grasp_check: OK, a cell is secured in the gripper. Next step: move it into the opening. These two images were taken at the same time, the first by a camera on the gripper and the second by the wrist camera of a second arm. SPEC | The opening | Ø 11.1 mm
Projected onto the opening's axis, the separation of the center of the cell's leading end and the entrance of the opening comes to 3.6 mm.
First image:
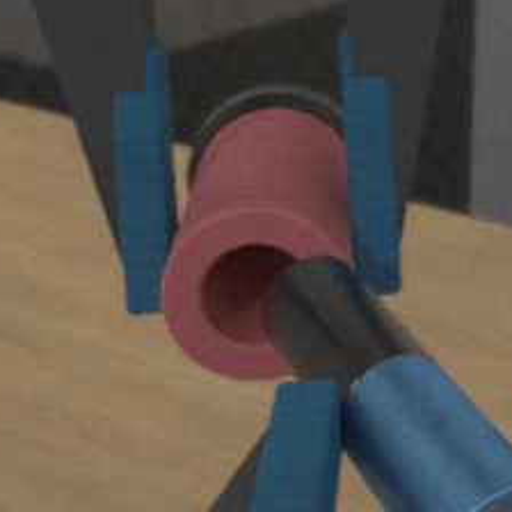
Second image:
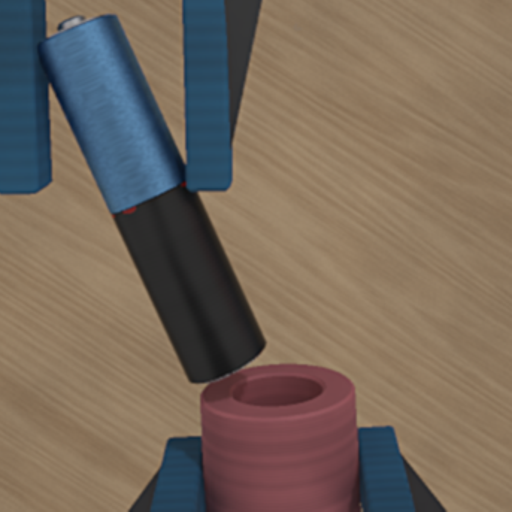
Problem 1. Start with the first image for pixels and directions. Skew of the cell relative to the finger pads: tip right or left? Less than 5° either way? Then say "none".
left

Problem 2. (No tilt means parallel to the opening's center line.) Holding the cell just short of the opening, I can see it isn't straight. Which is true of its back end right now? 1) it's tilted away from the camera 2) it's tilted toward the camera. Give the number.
2

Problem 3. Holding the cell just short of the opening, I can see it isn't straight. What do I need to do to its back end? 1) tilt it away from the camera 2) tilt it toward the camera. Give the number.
1

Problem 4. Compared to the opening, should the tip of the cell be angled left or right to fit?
Right.

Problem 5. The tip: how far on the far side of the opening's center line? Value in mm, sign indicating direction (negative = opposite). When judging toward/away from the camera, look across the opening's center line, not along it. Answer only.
-2

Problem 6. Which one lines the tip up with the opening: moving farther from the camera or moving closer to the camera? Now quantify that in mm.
farther, 2 mm

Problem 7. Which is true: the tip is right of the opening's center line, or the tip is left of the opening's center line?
right

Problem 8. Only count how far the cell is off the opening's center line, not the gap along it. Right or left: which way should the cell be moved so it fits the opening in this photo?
left
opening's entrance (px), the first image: (256, 296)
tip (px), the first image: (311, 304)
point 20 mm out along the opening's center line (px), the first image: (236, 404)
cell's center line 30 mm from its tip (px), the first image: (432, 458)
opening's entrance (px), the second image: (277, 388)
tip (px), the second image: (228, 363)
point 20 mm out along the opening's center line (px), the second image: (268, 225)
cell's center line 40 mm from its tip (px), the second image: (89, 61)
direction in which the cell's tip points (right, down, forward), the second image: [0.41, 0.91, 0.06]
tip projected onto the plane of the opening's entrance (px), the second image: (230, 392)
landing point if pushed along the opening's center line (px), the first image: (313, 287)
